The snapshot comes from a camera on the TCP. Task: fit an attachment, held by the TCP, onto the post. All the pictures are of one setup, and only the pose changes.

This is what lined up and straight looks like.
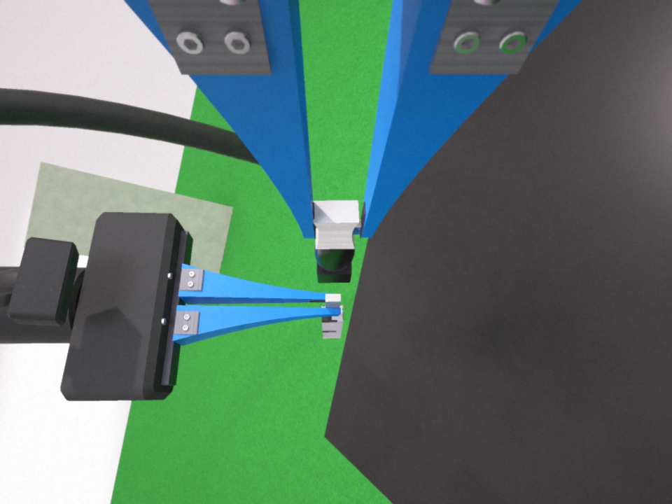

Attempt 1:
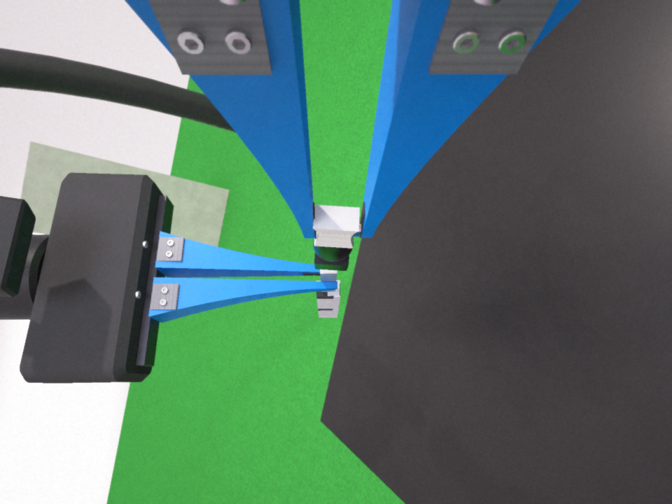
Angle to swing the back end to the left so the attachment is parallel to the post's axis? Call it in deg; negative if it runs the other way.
1
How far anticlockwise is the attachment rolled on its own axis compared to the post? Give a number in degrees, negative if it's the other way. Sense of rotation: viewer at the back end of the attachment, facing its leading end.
-4

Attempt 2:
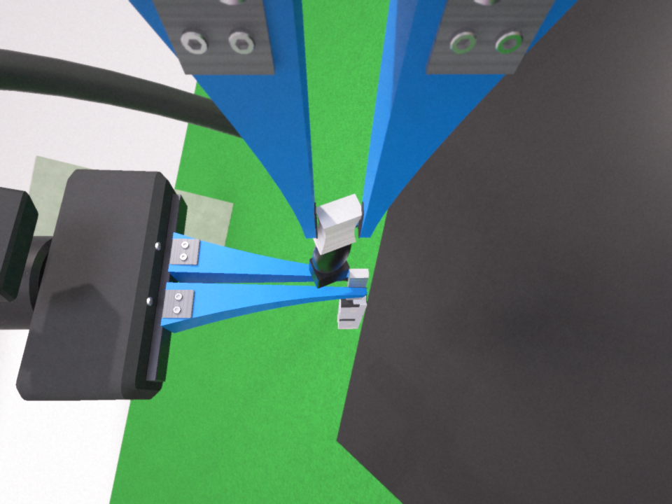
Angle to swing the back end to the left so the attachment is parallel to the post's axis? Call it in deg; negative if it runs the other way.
4
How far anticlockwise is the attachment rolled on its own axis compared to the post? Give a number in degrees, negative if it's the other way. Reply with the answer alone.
23

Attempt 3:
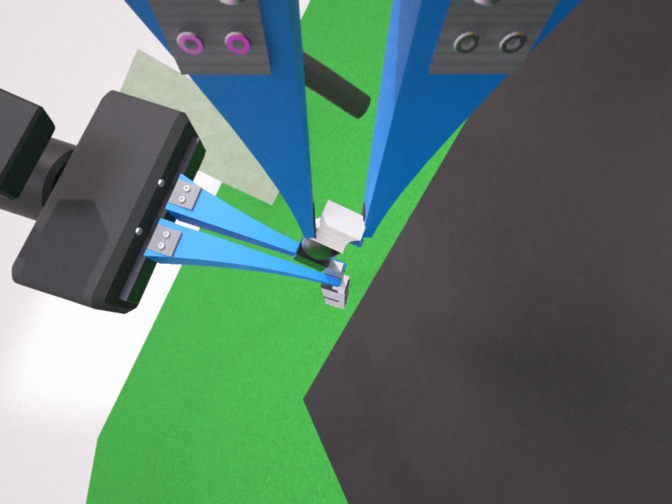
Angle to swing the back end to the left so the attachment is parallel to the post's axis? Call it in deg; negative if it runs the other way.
14
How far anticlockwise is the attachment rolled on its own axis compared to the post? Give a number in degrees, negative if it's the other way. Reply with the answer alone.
-4

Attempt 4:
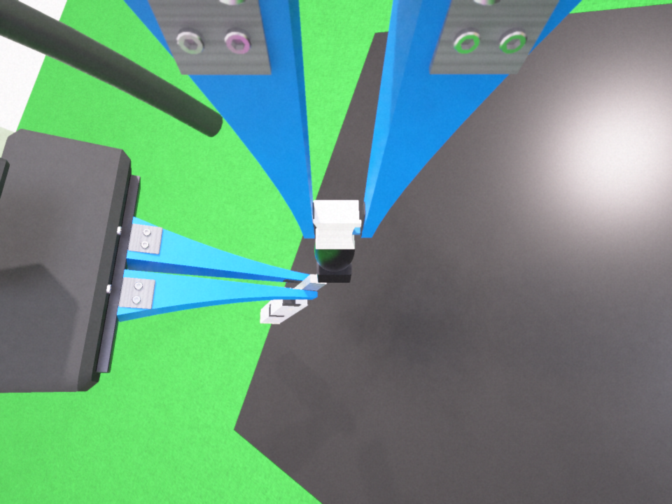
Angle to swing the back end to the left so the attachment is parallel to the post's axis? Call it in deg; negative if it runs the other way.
-20
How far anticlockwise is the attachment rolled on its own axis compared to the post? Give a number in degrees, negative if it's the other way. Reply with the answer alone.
-1
